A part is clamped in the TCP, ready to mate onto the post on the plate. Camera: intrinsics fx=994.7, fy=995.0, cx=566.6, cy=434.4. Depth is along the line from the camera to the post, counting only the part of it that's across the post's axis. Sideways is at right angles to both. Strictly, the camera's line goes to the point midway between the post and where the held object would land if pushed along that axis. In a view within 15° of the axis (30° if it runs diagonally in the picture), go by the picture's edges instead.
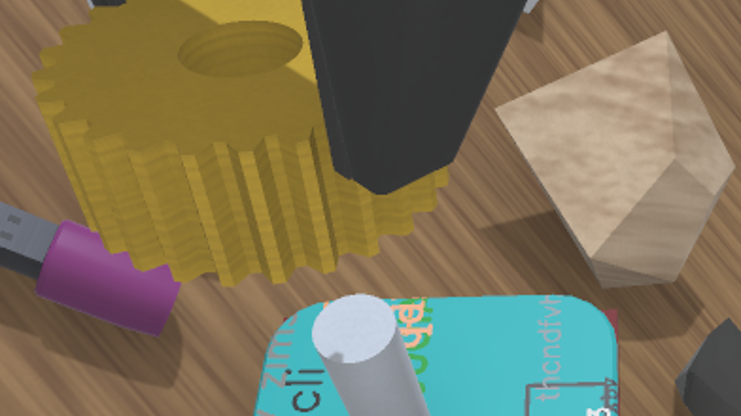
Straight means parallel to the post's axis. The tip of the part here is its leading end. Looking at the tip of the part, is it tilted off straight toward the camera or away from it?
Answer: Toward
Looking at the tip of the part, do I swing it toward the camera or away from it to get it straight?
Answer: Away
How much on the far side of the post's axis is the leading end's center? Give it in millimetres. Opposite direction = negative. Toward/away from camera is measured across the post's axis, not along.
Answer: -1.3
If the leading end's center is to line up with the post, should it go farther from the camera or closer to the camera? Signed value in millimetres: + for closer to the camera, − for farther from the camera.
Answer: -1.3
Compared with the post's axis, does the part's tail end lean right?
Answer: Yes
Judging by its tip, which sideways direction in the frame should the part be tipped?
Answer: Right
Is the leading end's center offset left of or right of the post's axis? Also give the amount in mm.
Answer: Left, 1.8 mm
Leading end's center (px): (271, 174)
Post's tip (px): (353, 327)
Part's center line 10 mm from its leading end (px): (251, 92)
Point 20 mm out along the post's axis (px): (314, 234)
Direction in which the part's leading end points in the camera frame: [0.00, 0.68, 0.73]
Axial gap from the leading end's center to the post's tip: 32.7 mm
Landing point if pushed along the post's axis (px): (345, 339)
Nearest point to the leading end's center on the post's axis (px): (283, 161)
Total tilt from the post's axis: 14°
